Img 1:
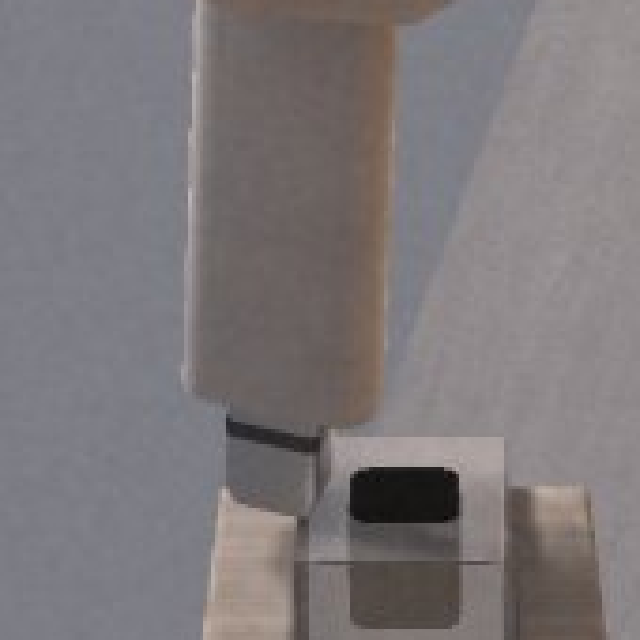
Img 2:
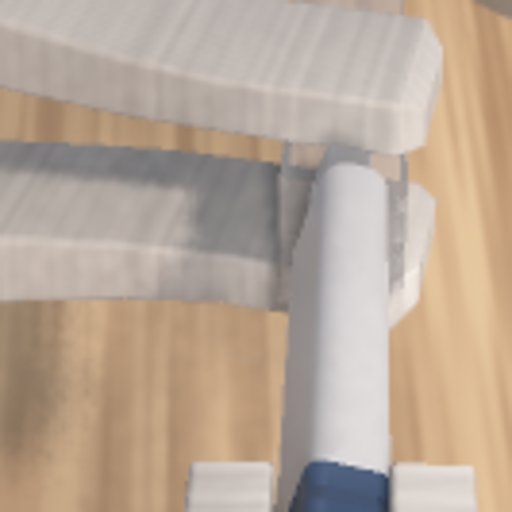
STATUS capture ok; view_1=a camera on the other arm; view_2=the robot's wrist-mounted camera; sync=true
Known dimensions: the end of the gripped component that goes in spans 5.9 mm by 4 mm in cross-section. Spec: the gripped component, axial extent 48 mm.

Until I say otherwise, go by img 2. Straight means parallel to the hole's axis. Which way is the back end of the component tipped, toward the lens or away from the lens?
Away from the lens
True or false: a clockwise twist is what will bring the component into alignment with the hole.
False
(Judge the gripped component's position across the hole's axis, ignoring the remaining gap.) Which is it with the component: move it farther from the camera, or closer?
Move it farther from the camera, 8 mm.
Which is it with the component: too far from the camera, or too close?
Too close to the camera, 8 mm.
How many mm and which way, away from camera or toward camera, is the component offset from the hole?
8 mm toward the camera.
